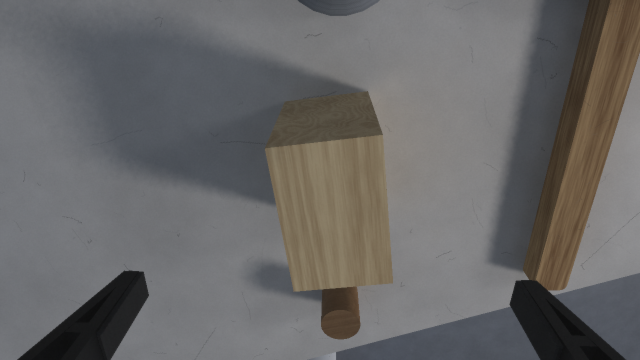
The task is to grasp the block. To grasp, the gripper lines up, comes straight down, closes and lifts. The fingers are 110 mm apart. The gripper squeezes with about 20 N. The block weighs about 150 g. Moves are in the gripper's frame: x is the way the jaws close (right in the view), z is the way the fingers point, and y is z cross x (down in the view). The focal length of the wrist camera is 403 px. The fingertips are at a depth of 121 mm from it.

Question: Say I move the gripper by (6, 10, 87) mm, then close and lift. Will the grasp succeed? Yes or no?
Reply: Yes

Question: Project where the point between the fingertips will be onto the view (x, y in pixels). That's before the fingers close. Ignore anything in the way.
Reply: (342, 187)

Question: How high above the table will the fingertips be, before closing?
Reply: 38 mm

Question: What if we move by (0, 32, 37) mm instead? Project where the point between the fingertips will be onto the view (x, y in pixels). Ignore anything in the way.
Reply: (327, 287)

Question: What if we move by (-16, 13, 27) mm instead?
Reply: (284, 266)

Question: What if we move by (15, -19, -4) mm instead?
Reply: (382, 245)

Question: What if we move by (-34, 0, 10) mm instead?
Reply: (223, 265)
